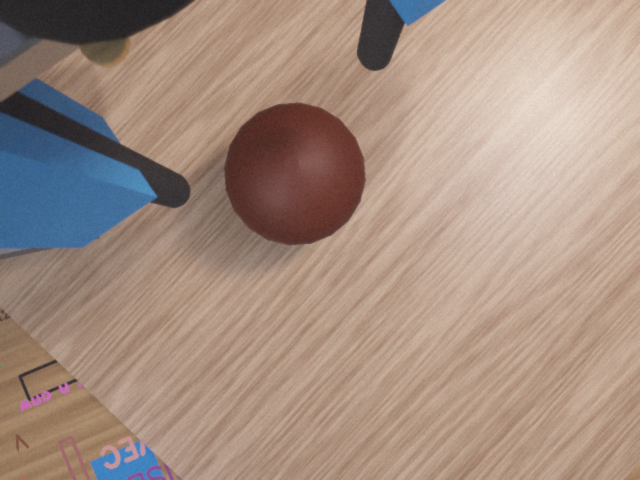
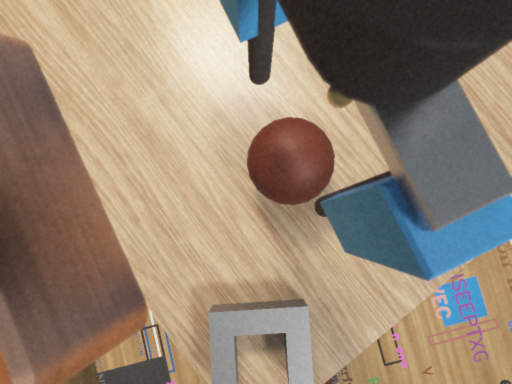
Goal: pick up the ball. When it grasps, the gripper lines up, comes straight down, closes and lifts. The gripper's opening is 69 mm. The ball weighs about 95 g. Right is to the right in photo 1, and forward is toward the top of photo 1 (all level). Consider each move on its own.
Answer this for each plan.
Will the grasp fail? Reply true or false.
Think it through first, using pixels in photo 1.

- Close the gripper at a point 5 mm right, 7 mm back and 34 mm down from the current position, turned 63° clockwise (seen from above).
Open fingertips: (216, 117) and (371, 200)
Their height above the table: 79 mm
Way in: clear.
Between the pads: nothing. They close 11 mm short of it.
Answer: true

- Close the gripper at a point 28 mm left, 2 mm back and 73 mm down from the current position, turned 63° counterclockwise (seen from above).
Open fingertips: (219, 90) and (237, 236)
Their height above the table: 40 mm
Way in: clear.
The fingers overlap it by 17 mm from their tips.
They only catch its edge, so the first finger pushes it aside.
Answer: true
